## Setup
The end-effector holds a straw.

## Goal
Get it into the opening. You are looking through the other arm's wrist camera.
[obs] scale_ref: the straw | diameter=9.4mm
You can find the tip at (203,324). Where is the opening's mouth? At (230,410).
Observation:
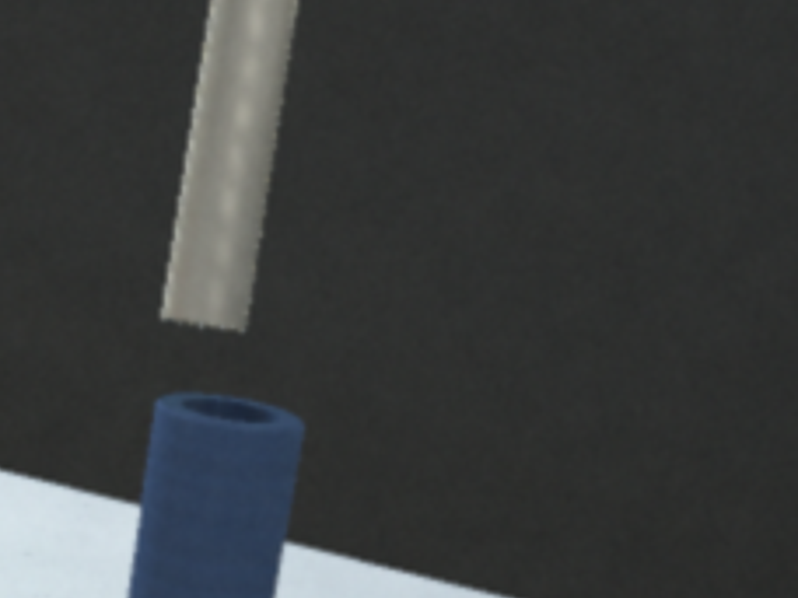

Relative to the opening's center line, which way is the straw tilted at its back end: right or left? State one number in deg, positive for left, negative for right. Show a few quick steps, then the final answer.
Tip at (203,324)
30 mm back along its center line: (244,62)
If it were straight, that would be at (244,55)
The difference has a component of 0.6 px right
At about 9.09 px/mm, that's 0.6 / 9.09 = 0.1 mm
Its back end leans asin(0.1 / 30) = 0° that way
So: 0
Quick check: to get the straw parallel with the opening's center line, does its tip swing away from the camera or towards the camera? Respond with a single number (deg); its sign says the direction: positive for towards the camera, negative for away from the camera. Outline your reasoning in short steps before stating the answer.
If it were straight, the straw would be seen about 82° from end-on
It's seen about 93° from end-on
Its back end leans 93 - 82 = 11° away from the camera, so its tip points towards the camera
So: -11
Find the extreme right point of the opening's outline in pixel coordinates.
(279,418)
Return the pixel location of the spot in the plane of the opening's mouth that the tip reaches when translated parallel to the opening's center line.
(191,403)
